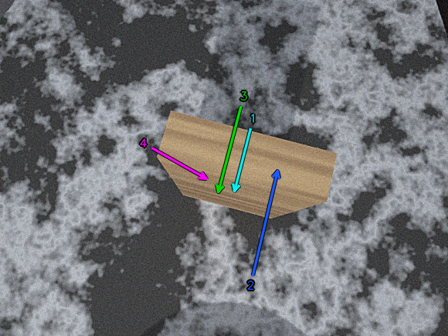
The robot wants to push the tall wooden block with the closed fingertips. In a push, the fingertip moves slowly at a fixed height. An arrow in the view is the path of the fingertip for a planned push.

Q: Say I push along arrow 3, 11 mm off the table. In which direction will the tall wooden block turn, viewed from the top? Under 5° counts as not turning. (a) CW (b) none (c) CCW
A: c
